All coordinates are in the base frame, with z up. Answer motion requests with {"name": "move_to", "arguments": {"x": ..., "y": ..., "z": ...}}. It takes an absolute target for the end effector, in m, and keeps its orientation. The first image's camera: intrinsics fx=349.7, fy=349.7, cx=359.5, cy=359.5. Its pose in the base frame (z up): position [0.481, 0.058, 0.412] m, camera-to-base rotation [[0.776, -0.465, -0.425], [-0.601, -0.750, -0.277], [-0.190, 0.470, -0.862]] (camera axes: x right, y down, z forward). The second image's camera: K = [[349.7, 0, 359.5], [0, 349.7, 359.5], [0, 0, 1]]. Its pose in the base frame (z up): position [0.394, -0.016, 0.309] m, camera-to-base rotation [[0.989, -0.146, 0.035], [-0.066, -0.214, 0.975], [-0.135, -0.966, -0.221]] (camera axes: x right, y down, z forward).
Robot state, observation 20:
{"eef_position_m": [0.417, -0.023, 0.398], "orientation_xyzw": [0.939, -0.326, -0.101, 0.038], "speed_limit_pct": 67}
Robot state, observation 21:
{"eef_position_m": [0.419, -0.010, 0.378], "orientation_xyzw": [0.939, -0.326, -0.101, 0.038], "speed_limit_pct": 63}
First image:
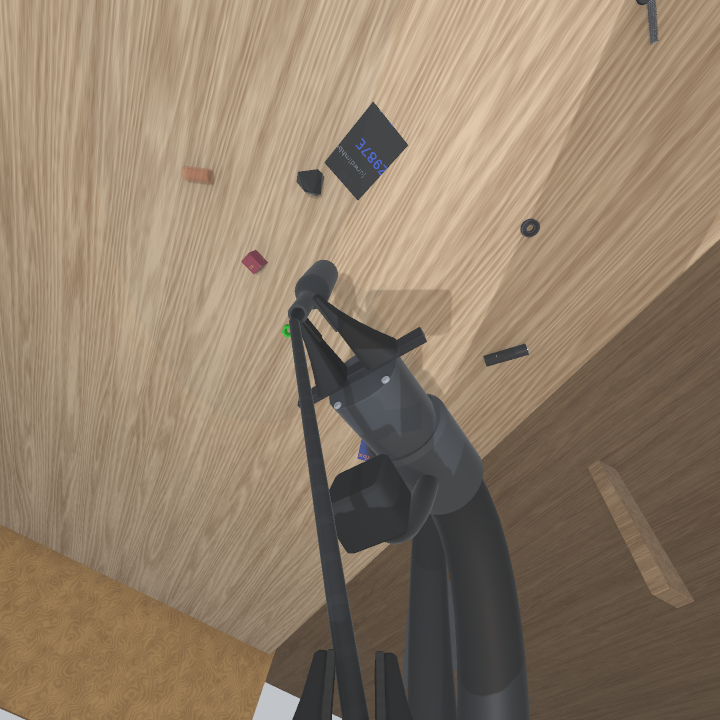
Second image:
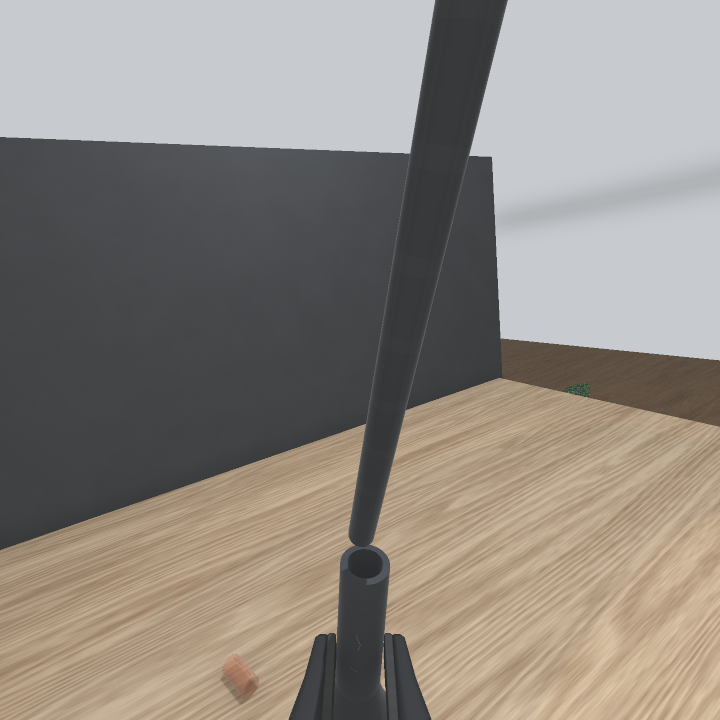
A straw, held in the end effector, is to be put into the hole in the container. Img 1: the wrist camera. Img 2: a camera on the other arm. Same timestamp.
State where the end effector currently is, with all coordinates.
[0.419, -0.010, 0.378]
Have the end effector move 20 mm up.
{"name": "move_to", "arguments": {"x": 0.419, "y": -0.010, "z": 0.398}}
